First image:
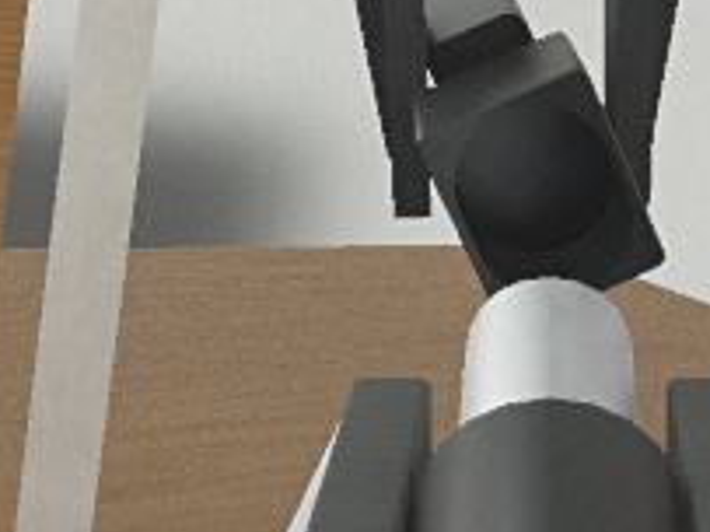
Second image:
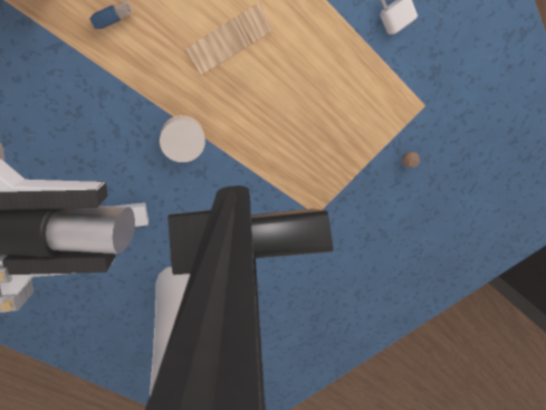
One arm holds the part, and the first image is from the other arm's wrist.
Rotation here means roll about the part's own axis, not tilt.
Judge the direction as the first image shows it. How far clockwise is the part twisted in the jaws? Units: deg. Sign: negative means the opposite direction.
-23

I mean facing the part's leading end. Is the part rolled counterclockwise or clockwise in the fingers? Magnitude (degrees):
23° counterclockwise

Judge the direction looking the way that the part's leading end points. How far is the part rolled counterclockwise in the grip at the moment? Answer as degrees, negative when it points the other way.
-23

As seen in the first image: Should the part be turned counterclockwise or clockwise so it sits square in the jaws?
clockwise
